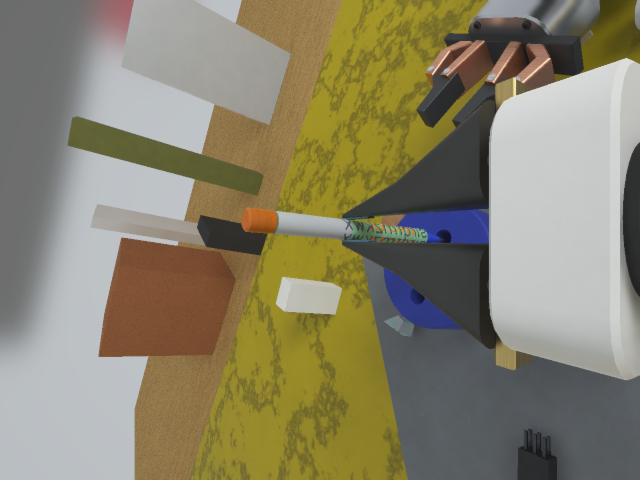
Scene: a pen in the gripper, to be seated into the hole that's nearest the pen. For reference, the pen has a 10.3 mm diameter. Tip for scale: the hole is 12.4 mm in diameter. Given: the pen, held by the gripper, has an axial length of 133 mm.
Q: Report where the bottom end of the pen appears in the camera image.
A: (443, 239)

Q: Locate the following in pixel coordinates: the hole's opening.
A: (442, 238)

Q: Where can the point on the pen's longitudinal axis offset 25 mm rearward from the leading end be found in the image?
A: (417, 237)

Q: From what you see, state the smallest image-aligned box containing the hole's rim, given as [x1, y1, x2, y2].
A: [434, 229, 451, 248]

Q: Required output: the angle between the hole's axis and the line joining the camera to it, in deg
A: 37

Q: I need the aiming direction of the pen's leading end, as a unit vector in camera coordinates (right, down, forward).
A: [0.83, 0.07, 0.55]

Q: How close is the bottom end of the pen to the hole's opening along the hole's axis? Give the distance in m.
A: 0.0023 m

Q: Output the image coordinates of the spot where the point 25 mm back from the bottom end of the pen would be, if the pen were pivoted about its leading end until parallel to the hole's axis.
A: (417, 232)

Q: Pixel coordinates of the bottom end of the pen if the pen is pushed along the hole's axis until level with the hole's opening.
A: (445, 240)

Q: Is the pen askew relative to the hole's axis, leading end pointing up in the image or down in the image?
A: up

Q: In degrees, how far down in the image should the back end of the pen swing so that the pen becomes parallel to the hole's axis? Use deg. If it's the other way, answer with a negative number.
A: -6

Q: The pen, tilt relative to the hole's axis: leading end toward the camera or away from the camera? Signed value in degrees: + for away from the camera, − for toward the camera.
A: +1

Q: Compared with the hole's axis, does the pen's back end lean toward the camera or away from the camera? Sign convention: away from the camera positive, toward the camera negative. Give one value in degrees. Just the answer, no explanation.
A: -1

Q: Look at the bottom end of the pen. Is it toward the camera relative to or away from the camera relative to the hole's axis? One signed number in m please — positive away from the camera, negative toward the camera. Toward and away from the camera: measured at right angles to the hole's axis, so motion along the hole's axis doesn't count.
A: -0.0021
